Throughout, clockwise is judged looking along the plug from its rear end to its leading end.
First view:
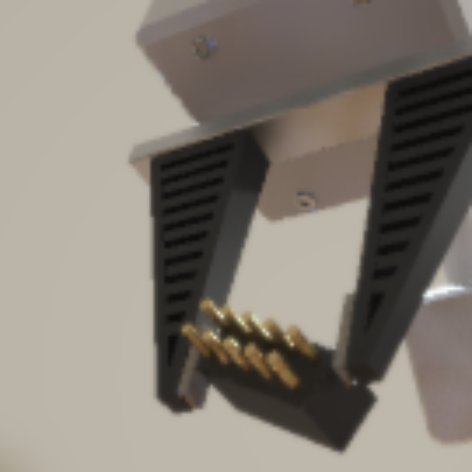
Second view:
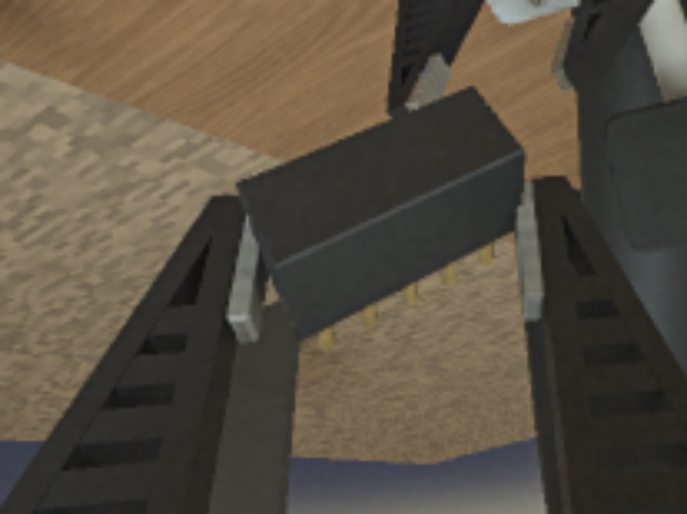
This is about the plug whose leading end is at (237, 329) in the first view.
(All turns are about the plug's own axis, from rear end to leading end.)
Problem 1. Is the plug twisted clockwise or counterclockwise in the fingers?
counterclockwise
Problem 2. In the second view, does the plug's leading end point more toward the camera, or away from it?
away
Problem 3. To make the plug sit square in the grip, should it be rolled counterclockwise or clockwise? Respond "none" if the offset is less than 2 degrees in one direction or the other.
clockwise
